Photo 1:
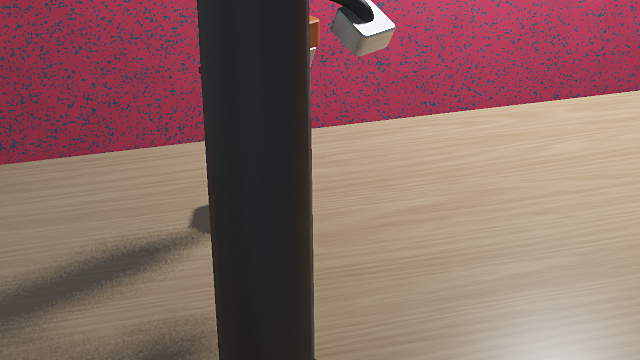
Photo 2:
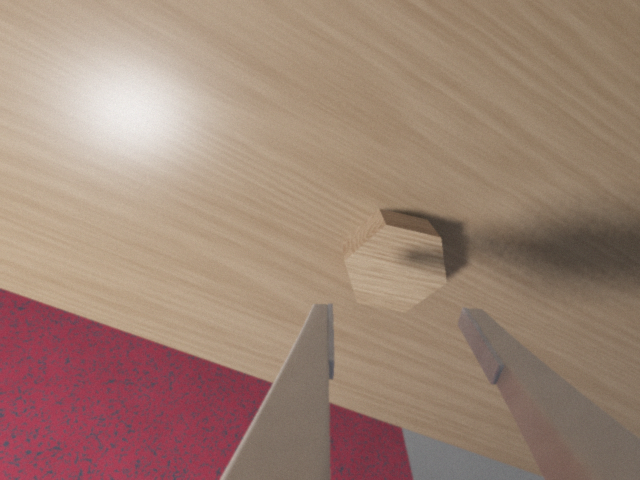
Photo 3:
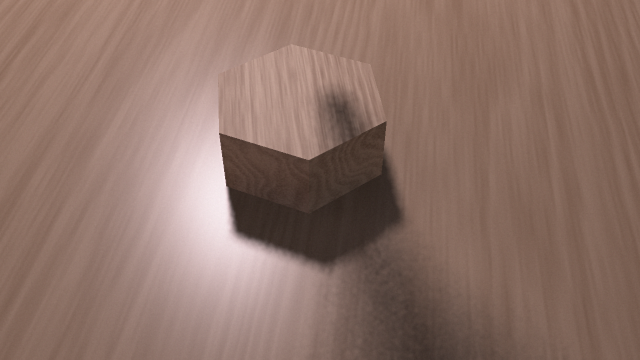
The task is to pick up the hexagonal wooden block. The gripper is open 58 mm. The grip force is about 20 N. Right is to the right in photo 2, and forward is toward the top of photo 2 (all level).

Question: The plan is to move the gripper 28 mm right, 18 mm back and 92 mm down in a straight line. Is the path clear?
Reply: No
